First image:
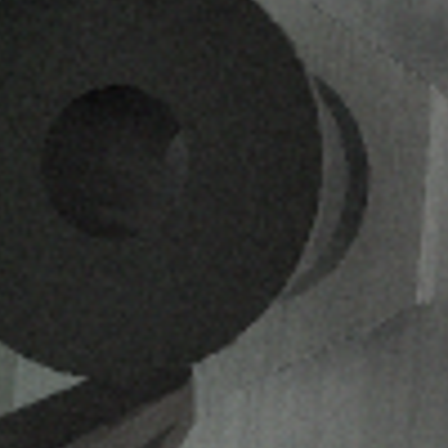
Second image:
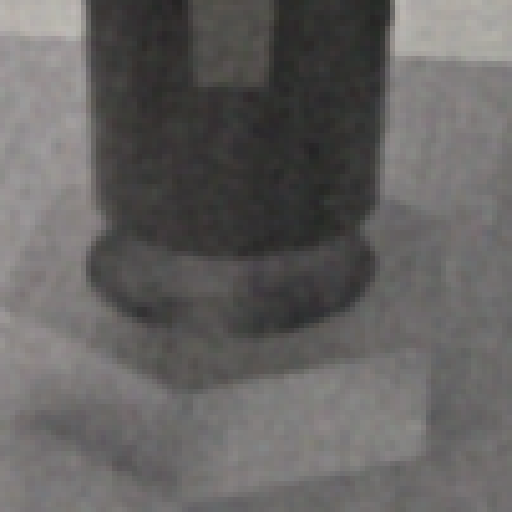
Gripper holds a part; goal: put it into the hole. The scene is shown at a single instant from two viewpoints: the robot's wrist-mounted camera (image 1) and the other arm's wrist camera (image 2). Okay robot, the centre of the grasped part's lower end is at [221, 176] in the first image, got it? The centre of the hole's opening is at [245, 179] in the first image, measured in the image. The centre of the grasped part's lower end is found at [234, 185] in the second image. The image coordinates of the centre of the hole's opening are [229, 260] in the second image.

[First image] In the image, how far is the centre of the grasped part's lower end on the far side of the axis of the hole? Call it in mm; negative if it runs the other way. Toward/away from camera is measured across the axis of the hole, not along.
0
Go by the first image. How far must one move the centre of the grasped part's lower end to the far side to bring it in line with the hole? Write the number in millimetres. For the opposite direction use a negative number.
0
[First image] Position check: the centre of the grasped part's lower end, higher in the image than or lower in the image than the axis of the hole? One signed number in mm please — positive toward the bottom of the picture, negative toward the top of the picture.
0
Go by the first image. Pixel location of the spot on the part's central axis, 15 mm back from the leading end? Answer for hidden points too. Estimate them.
[170, 169]
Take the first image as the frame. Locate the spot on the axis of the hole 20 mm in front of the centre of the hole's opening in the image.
[182, 171]
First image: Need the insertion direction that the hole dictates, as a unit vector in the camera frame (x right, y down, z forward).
[0.22, 0.12, 0.97]
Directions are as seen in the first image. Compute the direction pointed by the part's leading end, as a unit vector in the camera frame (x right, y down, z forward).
[0.22, 0.12, 0.97]
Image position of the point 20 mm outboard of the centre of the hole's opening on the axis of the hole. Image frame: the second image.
[232, 31]
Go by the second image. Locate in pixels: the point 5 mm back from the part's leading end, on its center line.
[235, 128]
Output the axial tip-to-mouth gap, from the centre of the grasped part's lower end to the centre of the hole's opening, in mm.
7
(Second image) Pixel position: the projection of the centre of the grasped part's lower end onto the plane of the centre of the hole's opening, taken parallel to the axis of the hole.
[233, 261]
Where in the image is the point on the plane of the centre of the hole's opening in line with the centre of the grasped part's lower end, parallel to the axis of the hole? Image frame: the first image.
[241, 178]
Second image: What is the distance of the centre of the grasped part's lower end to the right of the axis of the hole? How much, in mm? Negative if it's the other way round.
0
